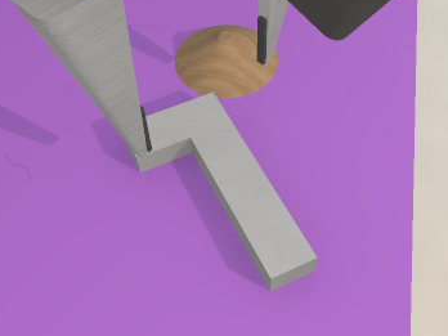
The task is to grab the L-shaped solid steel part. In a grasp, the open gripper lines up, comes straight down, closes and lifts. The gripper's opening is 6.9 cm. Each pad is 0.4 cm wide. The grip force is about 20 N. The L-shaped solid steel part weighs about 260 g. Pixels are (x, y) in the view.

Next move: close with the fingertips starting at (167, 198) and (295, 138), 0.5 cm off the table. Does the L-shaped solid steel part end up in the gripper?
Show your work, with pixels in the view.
Way in: clear.
The fingers overlap it by 0.7 cm from their tips.
Width at the pads: 2.1 cm
Once gripped, the pads press on it head-on.
Weight: about 260 g
Center of mass: (221, 173), 0.5 cm horizontally from the middle of where it's gripped
The pads can hold that.
Answer: Yes
